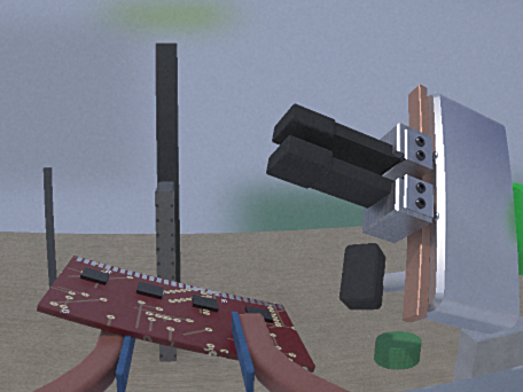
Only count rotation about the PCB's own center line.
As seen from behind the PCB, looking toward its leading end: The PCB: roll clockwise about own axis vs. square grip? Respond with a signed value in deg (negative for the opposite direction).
15
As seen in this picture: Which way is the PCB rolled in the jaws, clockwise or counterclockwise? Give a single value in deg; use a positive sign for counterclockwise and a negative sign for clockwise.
-15
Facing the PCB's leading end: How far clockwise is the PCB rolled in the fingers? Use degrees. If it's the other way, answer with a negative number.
-15
